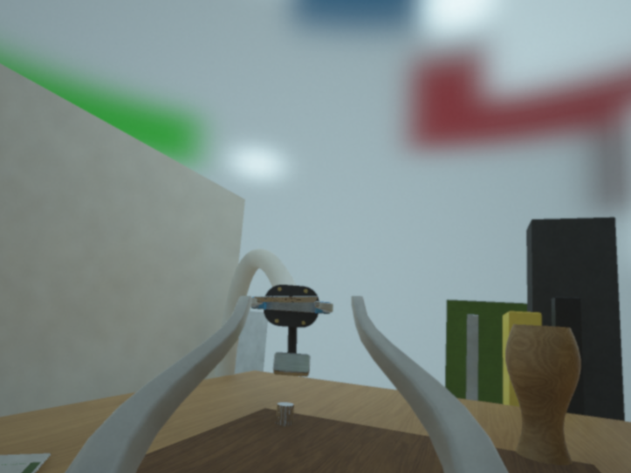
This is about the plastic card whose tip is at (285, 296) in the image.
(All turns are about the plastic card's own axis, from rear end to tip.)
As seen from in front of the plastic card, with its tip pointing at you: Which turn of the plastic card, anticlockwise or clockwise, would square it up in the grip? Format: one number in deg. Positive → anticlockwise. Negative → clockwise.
-4
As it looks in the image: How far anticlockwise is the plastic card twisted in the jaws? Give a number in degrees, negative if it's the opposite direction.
4
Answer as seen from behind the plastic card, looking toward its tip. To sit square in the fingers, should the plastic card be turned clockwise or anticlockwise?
Anticlockwise
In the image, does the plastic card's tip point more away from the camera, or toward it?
Toward
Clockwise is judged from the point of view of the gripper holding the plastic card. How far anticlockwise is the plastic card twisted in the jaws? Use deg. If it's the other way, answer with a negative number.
-4
